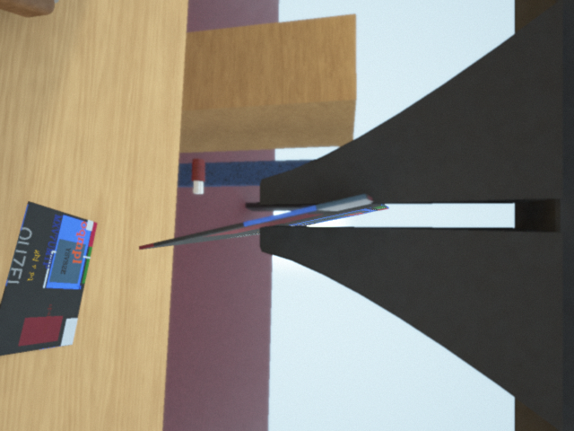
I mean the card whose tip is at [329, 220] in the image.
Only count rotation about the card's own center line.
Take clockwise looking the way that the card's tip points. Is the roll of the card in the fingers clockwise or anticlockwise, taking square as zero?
anticlockwise
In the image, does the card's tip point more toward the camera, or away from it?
away
